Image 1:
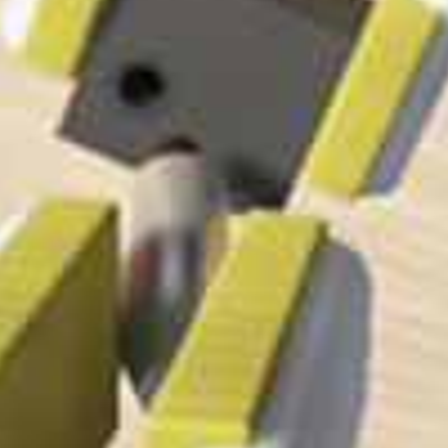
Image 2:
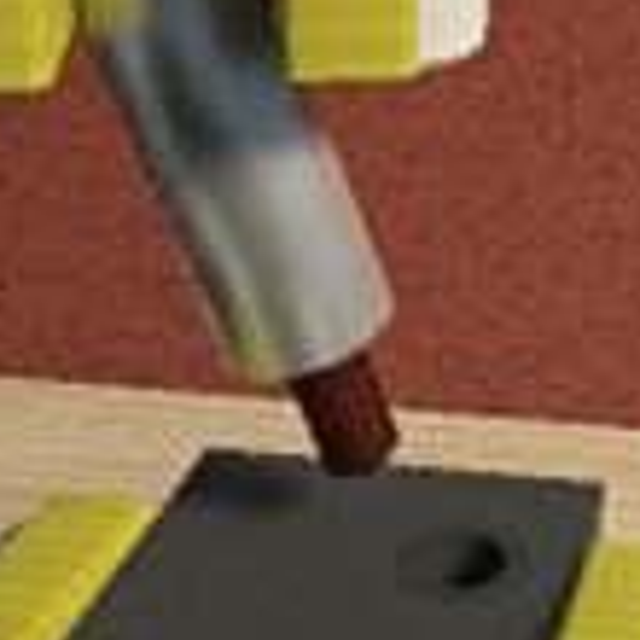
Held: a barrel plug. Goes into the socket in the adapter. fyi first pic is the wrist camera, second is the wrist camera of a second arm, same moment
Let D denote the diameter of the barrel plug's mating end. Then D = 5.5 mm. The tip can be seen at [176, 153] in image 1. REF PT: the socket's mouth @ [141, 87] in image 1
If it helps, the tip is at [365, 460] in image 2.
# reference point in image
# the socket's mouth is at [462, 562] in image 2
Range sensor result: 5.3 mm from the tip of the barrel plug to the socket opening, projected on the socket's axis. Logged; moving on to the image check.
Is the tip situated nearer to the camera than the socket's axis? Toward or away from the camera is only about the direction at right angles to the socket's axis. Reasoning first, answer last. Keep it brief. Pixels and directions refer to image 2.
Image 2: tip at [365, 460], socket at [462, 562]
Image 1: tip at [176, 153], socket at [141, 87]
Let g be the gap along the axis, d the offset away from image 2's camera, and s the offset to the right in image 2
s ≈ -6.5 mm
In image 2 it looks 7.3 mm out along the axis: 0.81 g + 0.59 d + 0.02 s = 7.3
In image 1 it looks 8.3 mm across the axis (right is positive): 0.53 d - 0.85 s = 8.3
Solving: g = 5.4 mm, d = 5.2 mm
Answer: No
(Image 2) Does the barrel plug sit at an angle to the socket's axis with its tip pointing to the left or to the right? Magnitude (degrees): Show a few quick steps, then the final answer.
Tip at [365, 460]
30 mm back along its center line: [207, 80]
If it were straight, that would be at [359, 57]
The difference has a component of 151.8 px to the left
At about 16.52 px/mm, that's 151.8 / 16.52 = 9.2 mm
Its tail end leans asin(9.2 / 30) = 18° that way, so its tip points to the right
Answer: Right, 18°
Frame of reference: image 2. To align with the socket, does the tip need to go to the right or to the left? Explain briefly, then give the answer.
Tip at [365, 460], socket at [462, 562]
Gap along the axis ≈ 5.3 mm
Pushed straight in, it lands at [367, 524]
Its miss has a component of 95.7 px to the left
Scale that way ≈ 14.69 px/mm
Offset = 95.7 / 14.69 = 6.5 mm
Answer: Right
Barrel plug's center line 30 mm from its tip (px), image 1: [179, 299]
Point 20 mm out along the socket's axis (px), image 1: [79, 161]
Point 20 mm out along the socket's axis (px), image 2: [464, 304]
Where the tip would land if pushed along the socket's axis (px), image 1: [189, 133]
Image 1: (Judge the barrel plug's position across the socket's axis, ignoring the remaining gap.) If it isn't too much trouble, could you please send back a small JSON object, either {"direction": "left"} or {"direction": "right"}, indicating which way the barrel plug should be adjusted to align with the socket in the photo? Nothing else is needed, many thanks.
{"direction": "left"}
